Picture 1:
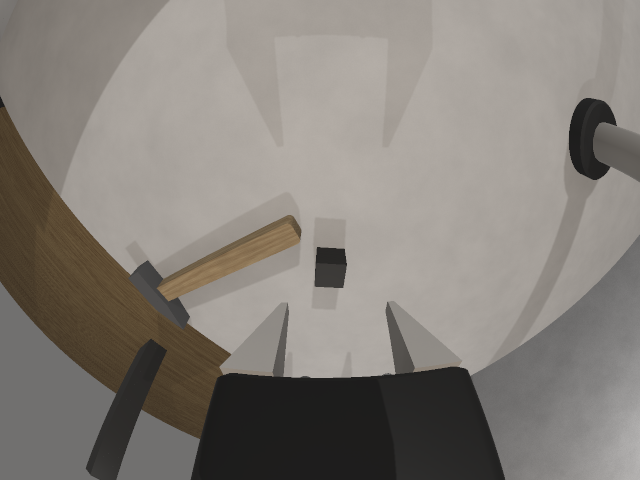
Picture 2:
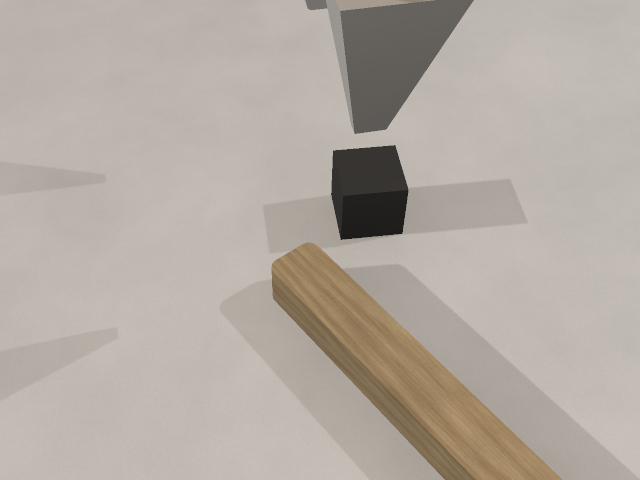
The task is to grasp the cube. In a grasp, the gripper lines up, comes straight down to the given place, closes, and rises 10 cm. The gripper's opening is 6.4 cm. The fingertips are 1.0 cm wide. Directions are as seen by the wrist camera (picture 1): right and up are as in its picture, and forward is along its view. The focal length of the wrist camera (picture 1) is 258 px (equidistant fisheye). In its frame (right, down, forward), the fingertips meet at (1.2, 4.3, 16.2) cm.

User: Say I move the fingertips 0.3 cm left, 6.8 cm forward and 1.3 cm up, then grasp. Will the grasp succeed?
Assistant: Yes

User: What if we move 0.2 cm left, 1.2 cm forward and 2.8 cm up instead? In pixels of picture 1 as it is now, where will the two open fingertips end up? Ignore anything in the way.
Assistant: (287, 262) and (380, 262)

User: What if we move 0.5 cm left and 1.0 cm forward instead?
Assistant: (282, 303) and (375, 302)

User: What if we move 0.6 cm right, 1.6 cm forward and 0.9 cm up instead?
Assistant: (299, 289) and (389, 287)

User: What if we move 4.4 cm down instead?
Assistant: (290, 366) and (382, 364)
